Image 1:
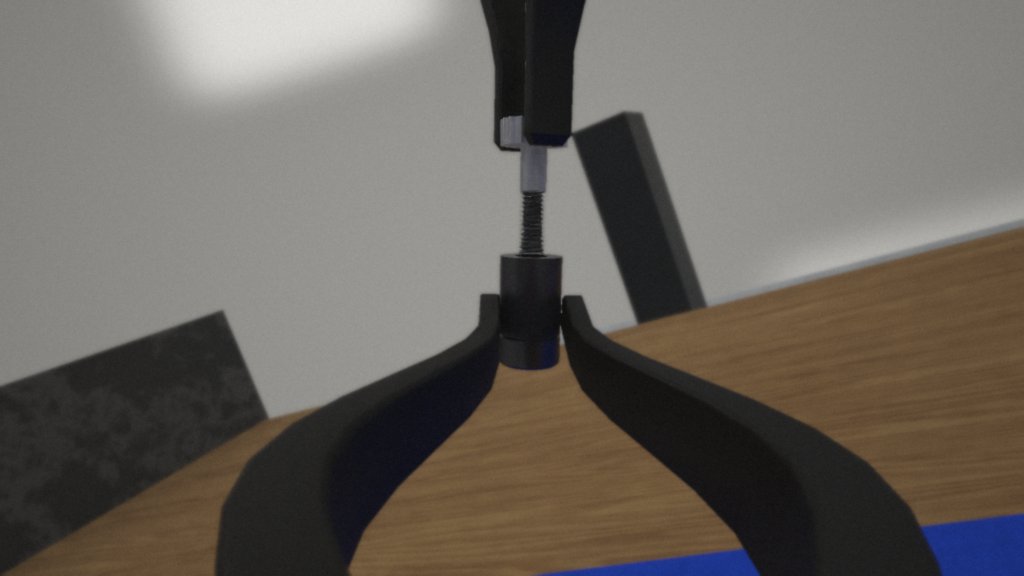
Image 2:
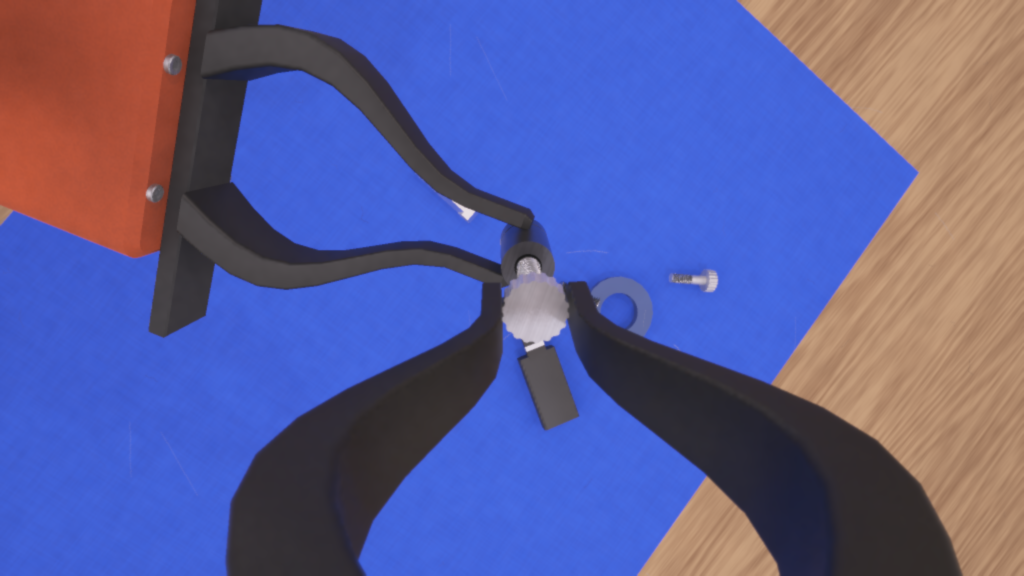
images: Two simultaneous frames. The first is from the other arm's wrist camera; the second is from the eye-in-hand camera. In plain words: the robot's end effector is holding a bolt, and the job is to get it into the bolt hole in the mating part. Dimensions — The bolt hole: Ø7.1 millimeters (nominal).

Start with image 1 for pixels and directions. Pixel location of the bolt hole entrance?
[531, 255]
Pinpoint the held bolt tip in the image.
[531, 253]
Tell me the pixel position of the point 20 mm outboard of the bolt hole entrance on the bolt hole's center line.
[533, 162]
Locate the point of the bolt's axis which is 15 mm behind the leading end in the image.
[533, 184]
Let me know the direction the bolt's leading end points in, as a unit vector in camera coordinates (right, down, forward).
[-0.02, 0.99, 0.14]
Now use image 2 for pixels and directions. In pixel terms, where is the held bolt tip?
[528, 267]
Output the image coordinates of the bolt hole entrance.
[528, 267]
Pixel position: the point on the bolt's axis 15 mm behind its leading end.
[531, 289]
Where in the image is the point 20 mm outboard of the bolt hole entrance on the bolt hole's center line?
[532, 296]
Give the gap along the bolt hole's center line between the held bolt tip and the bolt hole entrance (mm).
0.5
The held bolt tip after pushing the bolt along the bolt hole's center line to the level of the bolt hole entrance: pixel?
[528, 267]
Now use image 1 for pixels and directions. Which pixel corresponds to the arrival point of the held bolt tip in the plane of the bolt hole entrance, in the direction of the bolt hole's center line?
[531, 255]
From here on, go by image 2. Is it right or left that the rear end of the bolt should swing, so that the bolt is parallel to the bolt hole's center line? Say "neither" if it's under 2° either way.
neither
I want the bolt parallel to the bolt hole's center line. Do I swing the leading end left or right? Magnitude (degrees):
0°
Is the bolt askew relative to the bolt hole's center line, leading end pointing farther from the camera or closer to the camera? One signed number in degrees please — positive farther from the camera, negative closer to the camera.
0
